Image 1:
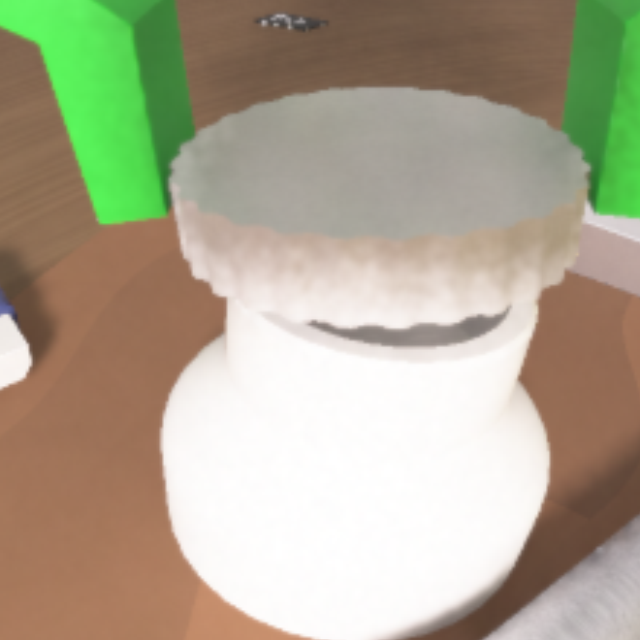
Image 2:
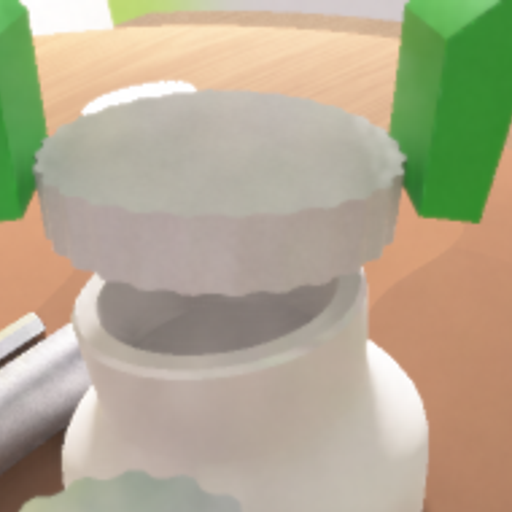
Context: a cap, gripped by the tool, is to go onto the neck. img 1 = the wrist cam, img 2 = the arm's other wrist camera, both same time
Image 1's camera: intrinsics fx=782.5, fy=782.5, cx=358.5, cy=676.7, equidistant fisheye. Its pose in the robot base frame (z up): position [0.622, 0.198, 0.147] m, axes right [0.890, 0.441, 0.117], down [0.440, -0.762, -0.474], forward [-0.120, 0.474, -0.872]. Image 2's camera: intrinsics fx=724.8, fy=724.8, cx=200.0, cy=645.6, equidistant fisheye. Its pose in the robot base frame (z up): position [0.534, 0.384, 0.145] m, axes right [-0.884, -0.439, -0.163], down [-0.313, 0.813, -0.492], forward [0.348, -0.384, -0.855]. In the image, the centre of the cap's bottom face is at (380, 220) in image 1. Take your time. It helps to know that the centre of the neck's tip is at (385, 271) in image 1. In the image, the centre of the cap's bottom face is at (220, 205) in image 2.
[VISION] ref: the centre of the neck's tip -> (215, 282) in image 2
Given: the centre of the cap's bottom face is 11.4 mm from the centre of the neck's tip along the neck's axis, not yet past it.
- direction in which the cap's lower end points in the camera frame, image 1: [0.02, 0.49, 0.87]
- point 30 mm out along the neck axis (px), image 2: (181, 109)
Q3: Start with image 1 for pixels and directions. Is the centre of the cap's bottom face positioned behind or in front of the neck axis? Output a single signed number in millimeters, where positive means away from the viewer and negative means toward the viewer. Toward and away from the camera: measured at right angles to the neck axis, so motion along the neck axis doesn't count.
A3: -5.1
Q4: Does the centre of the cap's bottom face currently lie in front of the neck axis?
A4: yes
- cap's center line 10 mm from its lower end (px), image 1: (379, 156)
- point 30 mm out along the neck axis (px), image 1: (417, 90)
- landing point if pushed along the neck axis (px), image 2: (230, 265)
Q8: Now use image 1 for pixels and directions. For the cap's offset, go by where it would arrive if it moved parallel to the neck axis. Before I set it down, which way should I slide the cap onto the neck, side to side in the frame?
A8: Right
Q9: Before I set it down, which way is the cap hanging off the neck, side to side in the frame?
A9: Left
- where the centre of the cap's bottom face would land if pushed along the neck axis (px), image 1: (369, 286)
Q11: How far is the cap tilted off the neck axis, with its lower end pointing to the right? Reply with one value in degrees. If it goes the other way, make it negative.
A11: 8
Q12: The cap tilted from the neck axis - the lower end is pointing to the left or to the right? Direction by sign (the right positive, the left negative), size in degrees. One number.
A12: 8
